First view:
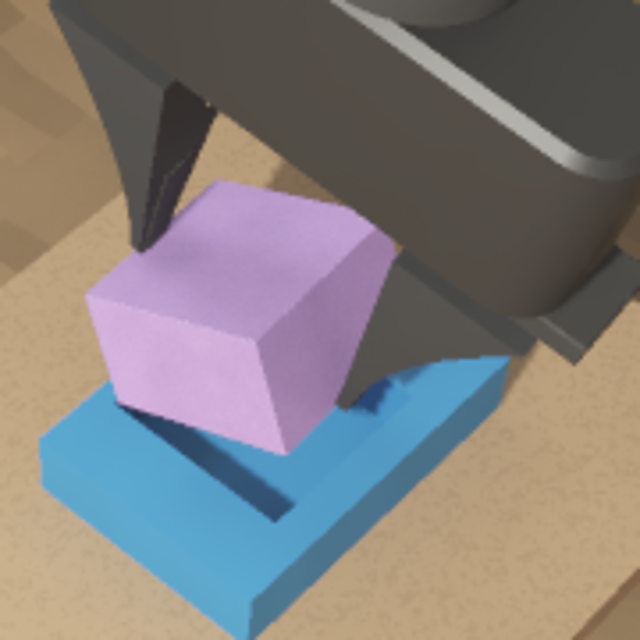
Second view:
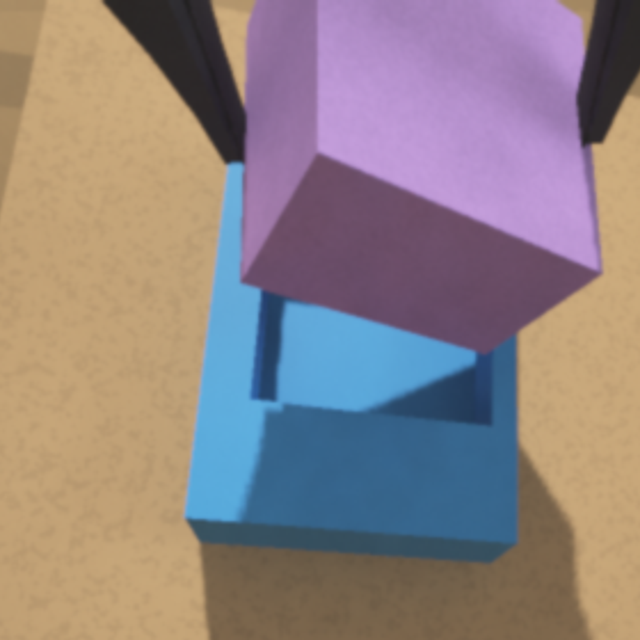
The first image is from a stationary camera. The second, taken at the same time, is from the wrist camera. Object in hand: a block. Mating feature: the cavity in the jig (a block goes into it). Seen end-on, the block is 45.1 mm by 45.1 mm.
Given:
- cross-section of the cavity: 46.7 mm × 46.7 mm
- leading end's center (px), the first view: (264, 366)
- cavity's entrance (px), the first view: (262, 400)
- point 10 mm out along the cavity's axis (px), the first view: (265, 371)
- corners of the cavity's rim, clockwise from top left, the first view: (113, 403), (251, 286), (412, 396), (275, 523)
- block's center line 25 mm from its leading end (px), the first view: (238, 270)
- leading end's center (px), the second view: (374, 202)
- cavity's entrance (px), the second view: (381, 306)
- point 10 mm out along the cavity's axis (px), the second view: (387, 274)
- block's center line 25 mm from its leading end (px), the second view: (457, 94)
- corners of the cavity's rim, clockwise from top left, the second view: (271, 188), (493, 225), (492, 426), (249, 399)
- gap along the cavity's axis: 20.6 mm
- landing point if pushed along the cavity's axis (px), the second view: (363, 277)
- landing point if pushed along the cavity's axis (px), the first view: (258, 425)

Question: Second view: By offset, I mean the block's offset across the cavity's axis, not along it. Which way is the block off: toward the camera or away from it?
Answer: Away from the camera, 5.5 mm.

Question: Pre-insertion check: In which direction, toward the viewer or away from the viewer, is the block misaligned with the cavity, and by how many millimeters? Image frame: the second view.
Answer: Away from the viewer, 5.5 mm

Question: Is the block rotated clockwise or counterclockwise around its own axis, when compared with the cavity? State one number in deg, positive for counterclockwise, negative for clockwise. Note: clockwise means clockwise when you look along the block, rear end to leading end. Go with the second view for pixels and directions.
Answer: 4

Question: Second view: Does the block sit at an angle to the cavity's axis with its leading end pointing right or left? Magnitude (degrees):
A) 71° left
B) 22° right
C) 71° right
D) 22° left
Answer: D

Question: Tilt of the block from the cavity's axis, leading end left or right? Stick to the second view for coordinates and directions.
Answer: left
